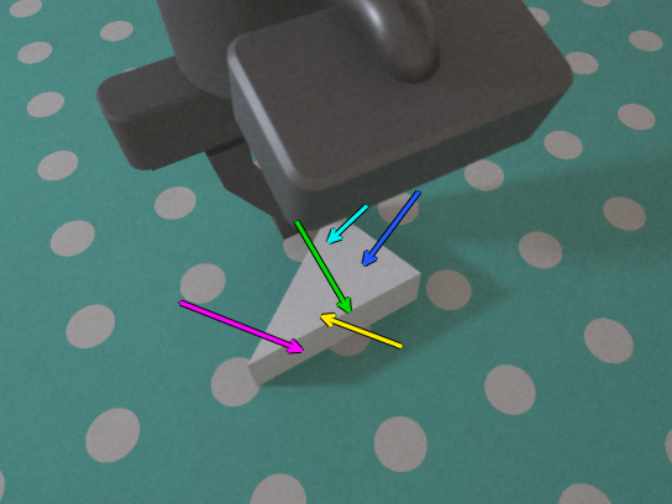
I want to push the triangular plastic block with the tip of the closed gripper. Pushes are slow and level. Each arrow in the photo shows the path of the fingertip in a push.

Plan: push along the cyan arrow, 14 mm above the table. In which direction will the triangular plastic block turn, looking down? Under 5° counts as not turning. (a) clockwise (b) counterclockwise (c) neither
b
